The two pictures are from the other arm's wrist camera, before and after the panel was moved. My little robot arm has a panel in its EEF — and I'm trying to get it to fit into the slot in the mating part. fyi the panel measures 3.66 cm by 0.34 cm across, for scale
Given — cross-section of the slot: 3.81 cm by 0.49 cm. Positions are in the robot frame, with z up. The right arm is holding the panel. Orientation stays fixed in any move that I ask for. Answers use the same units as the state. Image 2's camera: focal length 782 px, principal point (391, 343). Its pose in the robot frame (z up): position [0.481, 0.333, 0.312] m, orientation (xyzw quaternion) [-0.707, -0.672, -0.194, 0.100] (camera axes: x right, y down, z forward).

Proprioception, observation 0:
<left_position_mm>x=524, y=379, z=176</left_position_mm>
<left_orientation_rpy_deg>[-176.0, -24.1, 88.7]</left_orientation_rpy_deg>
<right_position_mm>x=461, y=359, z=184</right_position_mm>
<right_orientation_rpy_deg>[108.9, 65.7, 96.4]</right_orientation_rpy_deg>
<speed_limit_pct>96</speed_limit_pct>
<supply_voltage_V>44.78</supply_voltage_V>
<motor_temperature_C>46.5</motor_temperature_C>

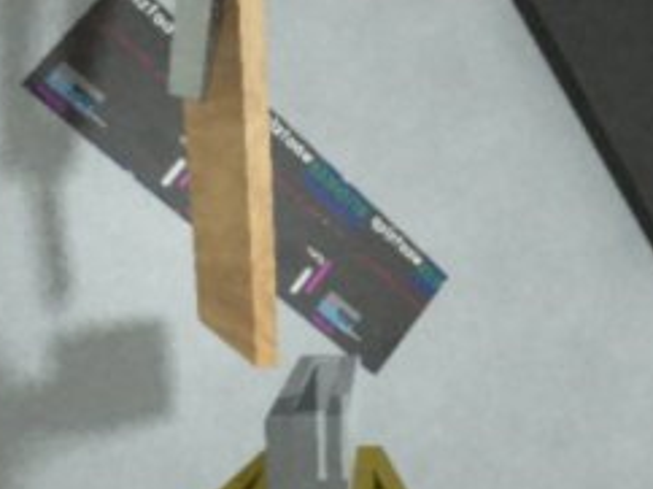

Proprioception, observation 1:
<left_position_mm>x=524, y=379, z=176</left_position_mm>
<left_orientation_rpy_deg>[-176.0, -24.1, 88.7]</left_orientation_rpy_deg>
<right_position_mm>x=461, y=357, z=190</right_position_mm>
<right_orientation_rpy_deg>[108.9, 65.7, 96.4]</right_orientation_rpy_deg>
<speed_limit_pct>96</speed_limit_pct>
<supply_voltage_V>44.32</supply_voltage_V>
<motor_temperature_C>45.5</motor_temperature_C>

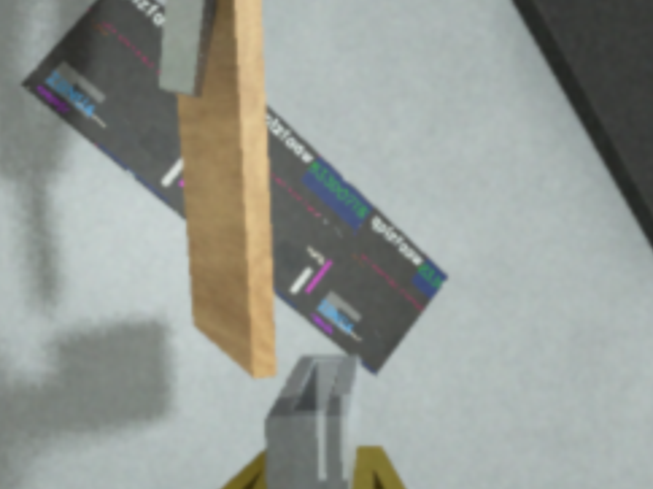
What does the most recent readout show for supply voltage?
44.32 V
